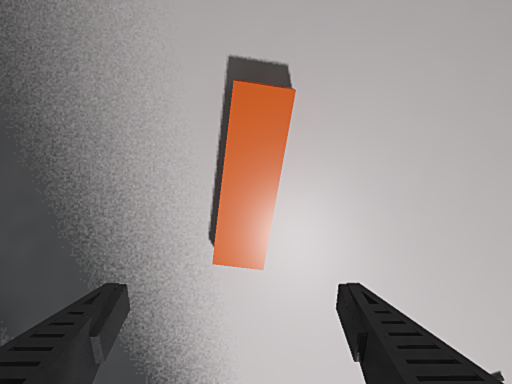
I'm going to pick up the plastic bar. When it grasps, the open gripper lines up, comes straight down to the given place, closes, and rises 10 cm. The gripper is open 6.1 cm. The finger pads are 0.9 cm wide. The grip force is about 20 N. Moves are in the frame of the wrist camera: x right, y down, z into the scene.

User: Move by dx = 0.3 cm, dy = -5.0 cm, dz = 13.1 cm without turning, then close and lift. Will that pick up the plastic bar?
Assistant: No.

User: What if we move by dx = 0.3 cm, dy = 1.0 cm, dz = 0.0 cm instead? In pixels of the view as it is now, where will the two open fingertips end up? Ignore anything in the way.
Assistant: [139, 331] and [346, 330]

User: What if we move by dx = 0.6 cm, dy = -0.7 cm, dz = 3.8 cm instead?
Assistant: [179, 251] and [330, 251]

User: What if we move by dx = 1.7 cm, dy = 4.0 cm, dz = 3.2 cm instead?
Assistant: [204, 374] and [361, 373]

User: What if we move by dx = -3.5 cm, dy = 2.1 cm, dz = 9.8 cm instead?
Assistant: [132, 280] and [237, 279]
